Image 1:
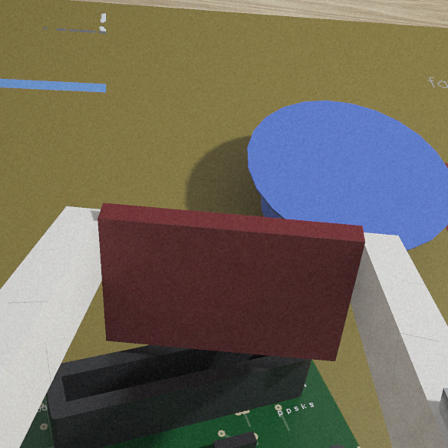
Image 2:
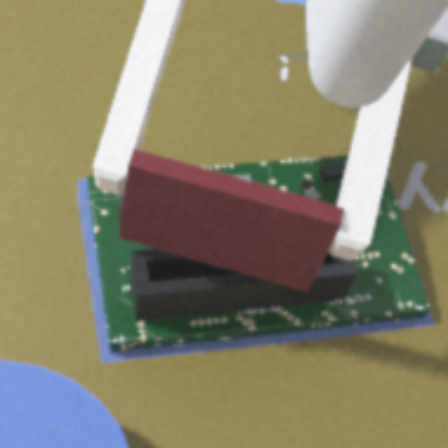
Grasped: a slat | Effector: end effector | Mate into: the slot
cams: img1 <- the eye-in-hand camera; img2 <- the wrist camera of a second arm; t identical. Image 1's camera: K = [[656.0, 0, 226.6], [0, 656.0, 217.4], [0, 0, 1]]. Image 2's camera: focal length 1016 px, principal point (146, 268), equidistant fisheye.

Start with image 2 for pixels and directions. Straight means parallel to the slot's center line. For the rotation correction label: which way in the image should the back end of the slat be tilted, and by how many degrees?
Left, 2°
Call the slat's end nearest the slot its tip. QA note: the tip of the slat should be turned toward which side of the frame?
Right
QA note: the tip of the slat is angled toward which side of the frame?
Left
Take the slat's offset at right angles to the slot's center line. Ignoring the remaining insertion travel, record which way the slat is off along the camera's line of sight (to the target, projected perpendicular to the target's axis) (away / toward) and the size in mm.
Toward, 3.5 mm
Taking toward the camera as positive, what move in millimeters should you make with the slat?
-3.5 mm
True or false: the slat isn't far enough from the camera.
True
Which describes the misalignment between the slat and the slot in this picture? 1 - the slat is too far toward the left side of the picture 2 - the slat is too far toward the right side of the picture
1
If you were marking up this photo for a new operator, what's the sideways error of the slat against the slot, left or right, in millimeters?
Left, 8.5 mm
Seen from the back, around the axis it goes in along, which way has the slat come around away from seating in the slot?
Clockwise
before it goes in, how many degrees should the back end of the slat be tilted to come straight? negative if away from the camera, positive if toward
-2°
